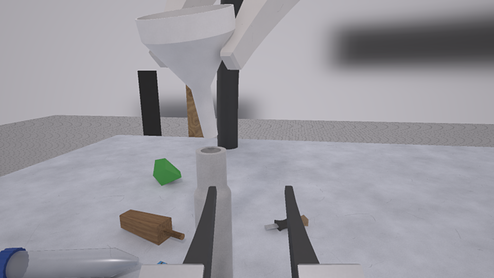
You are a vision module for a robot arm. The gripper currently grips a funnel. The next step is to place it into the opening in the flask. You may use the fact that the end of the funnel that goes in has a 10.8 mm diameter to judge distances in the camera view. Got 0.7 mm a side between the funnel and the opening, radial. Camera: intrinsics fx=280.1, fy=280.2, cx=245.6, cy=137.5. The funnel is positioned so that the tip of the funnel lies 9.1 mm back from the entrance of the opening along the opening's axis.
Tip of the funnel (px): (210, 134)
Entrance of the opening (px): (210, 150)
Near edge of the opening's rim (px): (211, 153)
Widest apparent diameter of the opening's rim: 21 px
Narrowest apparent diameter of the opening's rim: 6 px
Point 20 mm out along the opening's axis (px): (209, 117)
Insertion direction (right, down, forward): [0.01, 0.97, 0.23]
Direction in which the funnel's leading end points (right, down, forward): [0.12, 0.87, 0.49]
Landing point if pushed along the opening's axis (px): (211, 149)
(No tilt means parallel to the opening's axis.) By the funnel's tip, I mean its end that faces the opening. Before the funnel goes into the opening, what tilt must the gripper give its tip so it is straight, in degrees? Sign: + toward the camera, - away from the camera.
+15.0°
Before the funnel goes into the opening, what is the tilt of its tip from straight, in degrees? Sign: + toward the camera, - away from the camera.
-15.0°
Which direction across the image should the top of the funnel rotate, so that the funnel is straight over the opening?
Right
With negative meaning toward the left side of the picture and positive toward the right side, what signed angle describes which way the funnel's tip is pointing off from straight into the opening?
+8.4°
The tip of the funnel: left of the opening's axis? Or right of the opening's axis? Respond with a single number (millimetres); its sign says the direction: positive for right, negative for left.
0.2
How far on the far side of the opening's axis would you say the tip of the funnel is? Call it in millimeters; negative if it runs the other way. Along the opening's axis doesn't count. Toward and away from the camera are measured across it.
1.5
